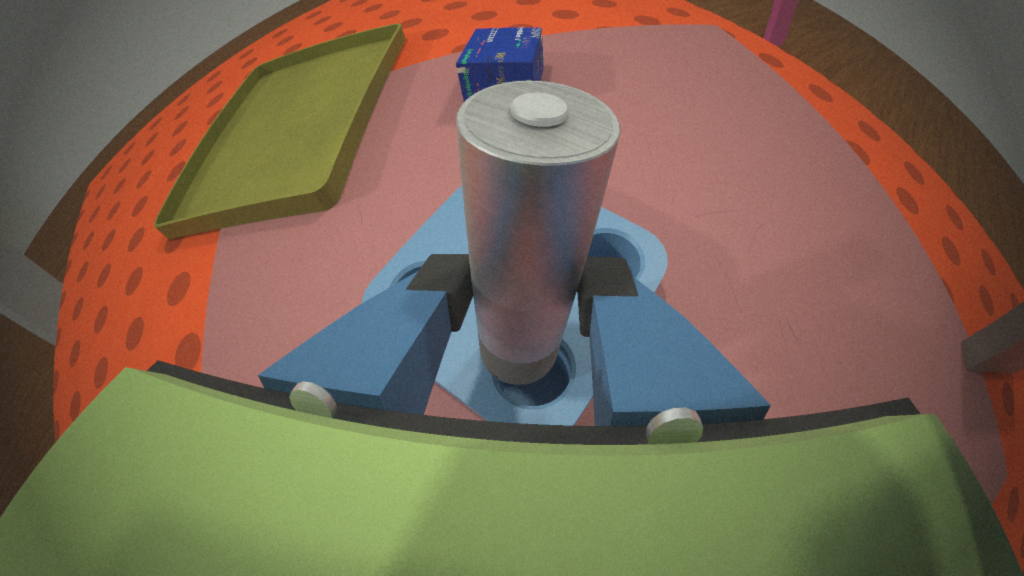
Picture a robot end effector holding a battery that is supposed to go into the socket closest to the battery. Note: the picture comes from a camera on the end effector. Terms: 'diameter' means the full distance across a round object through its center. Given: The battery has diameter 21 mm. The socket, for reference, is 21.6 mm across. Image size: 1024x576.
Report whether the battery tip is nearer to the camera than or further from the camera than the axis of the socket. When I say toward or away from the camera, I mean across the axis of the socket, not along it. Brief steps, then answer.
Tip at [518, 348], socket at [533, 367]
Gap along the axis ≈ 5.5 mm
Pushed straight in, it lands at [519, 354]
Its miss has a component of 15.2 px further from the camera
Scale that way ≈ 3.36 px/mm
Offset = 15.2 / 3.36 = 4.5 mm
=> further

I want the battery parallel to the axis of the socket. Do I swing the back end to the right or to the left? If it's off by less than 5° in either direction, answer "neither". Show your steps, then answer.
Tip at [518, 348]
50 mm back along its center line: [530, 220]
If it were straight, that would be at [495, 245]
The difference has a component of 39.2 px to the right
At about 6.3 px/mm, that's 39.2 / 6.3 = 6.2 mm
Its back end leans asin(6.2 / 50) = 7° that way, so its tip points to the left
=> left

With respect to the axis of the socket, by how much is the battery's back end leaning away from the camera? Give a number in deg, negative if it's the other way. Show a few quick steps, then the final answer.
If it were straight, the battery would be seen about 19° from end-on
It's seen about 24° from end-on
Its back end leans 24 - 19 = 5° further from the camera, so its tip points nearer to the camera
=> +5

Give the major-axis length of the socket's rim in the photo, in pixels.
76

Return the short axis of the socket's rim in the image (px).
72

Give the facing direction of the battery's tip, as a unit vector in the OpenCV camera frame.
[-0.02, 0.55, 0.83]
